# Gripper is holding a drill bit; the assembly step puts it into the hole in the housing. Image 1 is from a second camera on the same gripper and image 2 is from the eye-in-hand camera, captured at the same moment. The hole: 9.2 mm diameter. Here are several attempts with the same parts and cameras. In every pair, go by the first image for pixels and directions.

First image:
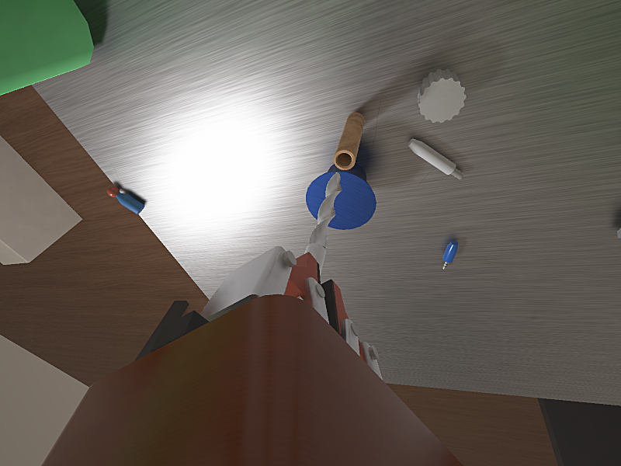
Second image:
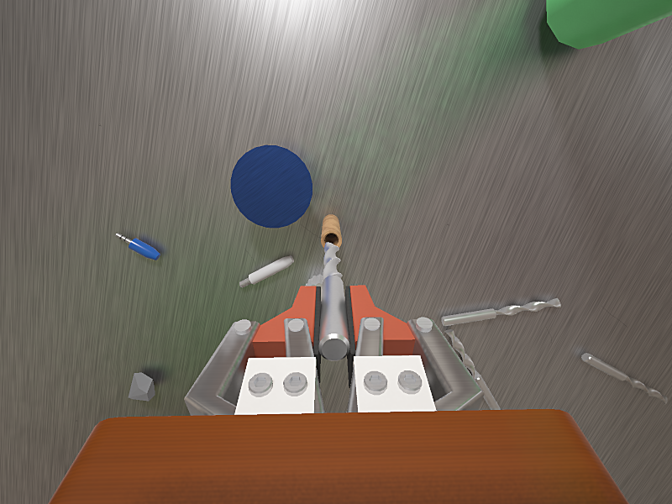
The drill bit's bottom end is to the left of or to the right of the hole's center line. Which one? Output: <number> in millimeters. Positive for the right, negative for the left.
-1
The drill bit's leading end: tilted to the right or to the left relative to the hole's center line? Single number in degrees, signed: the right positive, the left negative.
0
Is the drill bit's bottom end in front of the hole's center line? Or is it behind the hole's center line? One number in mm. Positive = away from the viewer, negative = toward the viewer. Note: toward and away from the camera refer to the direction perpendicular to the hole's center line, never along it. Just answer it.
1
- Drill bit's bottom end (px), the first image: [336, 178]

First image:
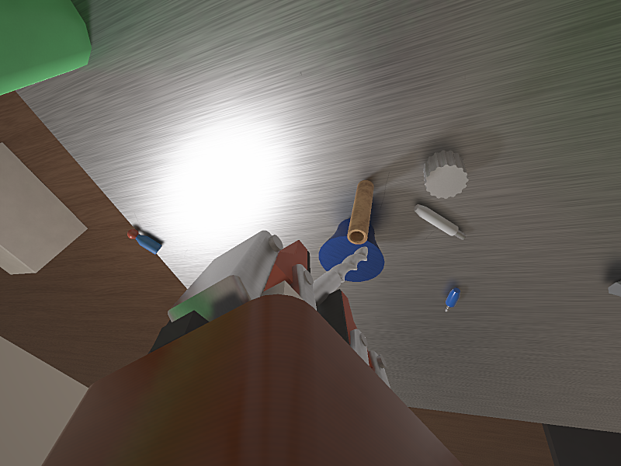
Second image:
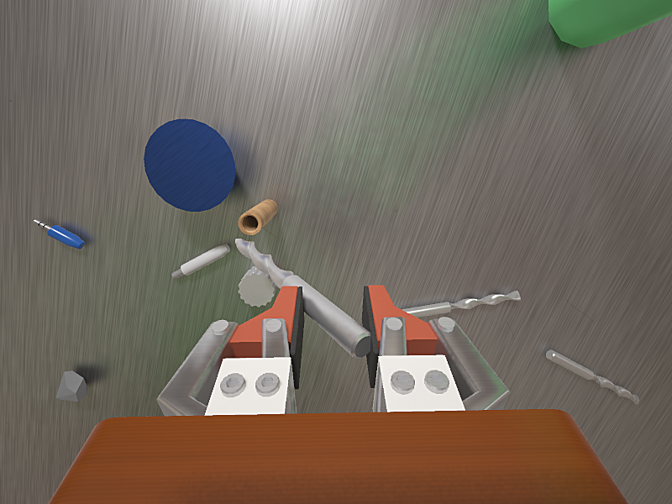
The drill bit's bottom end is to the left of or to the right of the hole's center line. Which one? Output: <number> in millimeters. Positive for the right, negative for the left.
6
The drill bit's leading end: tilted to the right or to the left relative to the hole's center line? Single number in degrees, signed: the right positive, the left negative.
13
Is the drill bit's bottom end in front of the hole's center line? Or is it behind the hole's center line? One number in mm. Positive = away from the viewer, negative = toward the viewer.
-3
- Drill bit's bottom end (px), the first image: [364, 253]

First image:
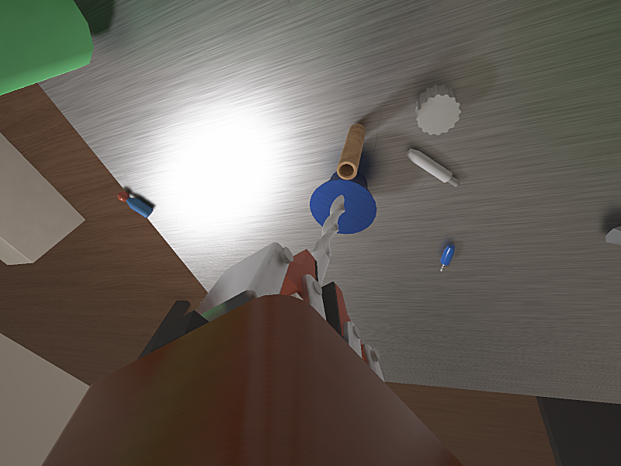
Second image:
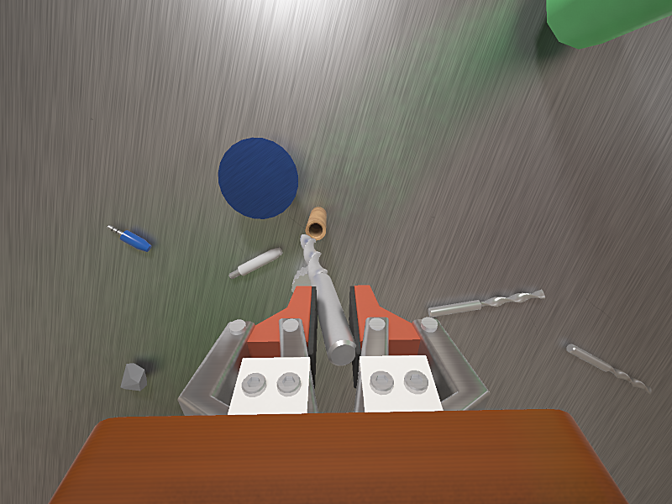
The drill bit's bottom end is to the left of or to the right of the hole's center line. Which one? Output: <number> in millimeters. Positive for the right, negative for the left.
1
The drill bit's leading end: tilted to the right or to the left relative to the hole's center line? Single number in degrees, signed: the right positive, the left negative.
3
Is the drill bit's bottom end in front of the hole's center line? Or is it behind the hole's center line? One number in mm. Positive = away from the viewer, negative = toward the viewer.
4
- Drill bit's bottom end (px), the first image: [341, 201]
